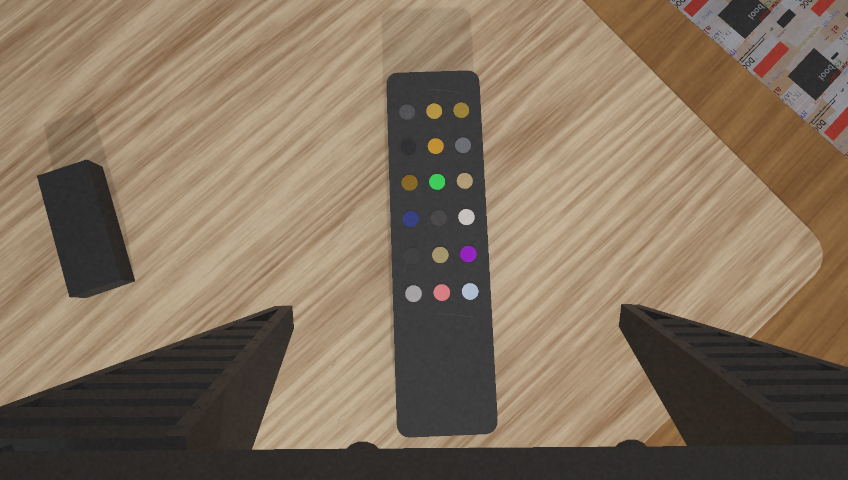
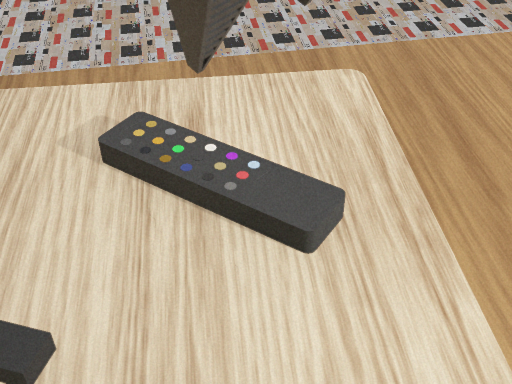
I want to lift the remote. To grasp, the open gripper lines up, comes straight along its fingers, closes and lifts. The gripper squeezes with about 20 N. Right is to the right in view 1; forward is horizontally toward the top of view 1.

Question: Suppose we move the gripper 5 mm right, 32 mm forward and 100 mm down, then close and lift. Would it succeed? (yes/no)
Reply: yes

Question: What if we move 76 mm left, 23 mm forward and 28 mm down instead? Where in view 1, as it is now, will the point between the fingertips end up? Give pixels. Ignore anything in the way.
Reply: (204, 240)

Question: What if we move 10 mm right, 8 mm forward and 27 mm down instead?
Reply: (484, 287)
